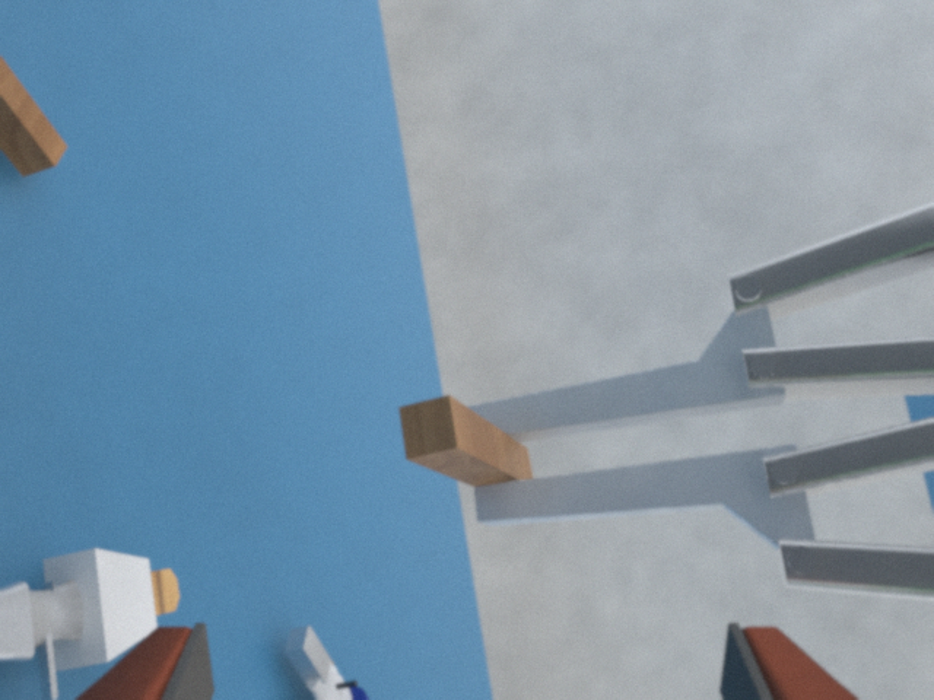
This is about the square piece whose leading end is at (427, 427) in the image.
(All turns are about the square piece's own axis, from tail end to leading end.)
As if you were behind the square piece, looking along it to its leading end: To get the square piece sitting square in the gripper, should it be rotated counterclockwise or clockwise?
Counterclockwise

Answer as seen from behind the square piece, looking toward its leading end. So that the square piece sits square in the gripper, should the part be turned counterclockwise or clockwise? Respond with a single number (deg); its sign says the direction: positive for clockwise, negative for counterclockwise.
-4.4

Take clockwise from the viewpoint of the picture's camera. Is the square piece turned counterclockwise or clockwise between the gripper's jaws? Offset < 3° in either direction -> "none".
Counterclockwise

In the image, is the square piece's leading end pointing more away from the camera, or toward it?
Toward
